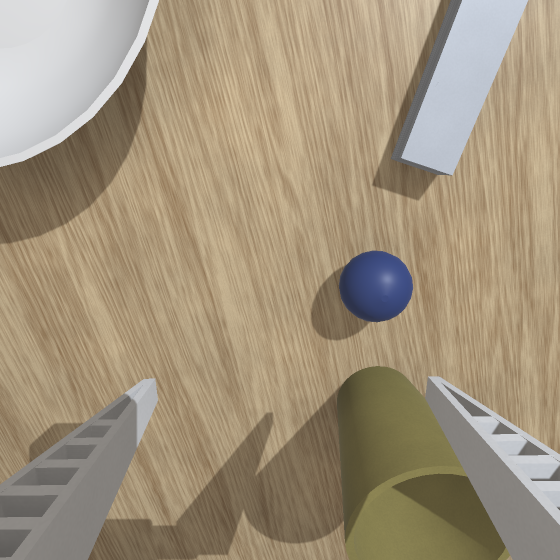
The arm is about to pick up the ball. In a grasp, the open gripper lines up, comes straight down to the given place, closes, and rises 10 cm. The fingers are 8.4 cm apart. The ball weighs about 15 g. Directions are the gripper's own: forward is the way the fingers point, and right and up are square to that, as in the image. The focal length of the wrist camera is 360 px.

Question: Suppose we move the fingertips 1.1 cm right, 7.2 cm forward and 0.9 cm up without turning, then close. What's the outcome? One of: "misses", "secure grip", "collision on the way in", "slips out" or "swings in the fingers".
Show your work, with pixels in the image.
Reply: Open fingertips: (223, 288) and (392, 287)
Their height above the table: 2.2 cm
Way in: a finger hits the ball at (400, 295).
Answer: collision on the way in
